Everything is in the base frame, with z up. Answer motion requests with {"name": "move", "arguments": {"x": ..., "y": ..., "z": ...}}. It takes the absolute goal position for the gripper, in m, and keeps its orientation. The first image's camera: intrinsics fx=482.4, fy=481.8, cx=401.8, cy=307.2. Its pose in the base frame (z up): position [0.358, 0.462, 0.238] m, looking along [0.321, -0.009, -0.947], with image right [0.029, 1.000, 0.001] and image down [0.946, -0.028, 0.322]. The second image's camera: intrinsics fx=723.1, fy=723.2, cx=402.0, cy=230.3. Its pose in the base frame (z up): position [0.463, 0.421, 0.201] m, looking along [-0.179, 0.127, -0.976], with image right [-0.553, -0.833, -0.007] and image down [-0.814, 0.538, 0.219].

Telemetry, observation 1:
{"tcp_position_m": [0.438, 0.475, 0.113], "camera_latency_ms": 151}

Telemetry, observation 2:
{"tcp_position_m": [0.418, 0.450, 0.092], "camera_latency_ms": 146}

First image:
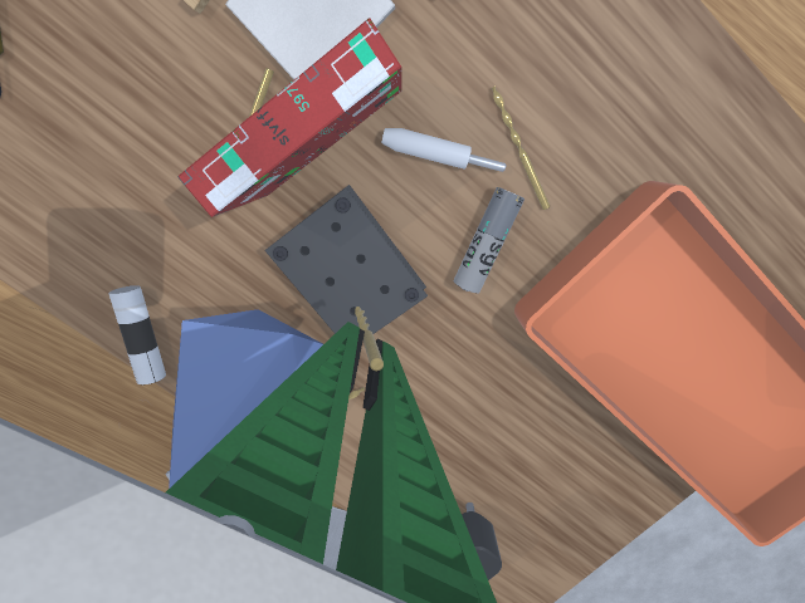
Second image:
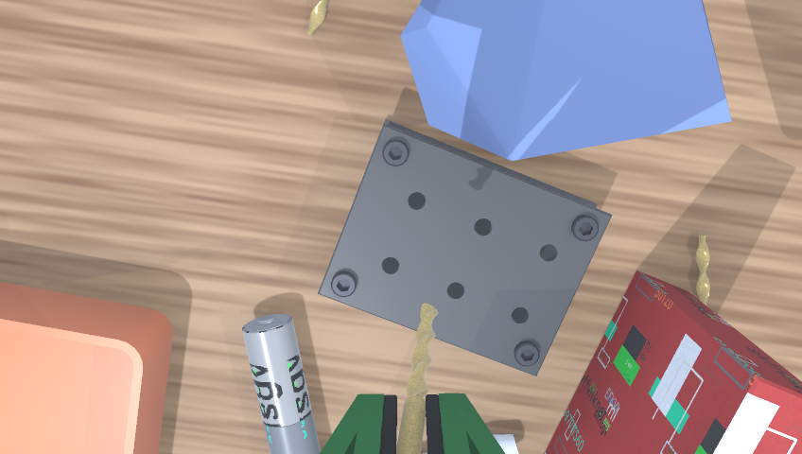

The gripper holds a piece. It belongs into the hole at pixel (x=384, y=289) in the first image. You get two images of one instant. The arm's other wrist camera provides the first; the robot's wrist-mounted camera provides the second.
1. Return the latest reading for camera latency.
146 ms
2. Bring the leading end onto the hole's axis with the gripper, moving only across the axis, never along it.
{"name": "move", "arguments": {"x": 0.422, "y": 0.459, "z": 0.092}}
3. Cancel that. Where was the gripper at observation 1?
[0.438, 0.475, 0.113]
